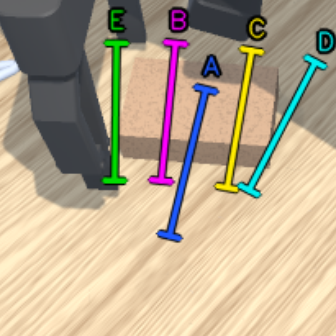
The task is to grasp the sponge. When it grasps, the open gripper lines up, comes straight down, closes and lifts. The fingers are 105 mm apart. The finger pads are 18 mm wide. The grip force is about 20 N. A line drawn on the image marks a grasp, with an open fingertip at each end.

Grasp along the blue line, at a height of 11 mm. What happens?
A finger hits the sponge on the way in.
